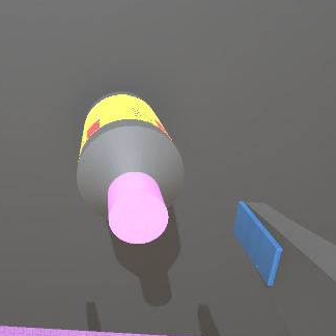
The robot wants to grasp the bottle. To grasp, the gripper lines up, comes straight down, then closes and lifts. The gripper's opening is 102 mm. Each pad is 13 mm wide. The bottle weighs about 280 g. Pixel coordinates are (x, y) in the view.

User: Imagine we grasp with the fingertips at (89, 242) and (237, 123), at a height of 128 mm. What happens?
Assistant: It's held firmly, and lifts cleanly.
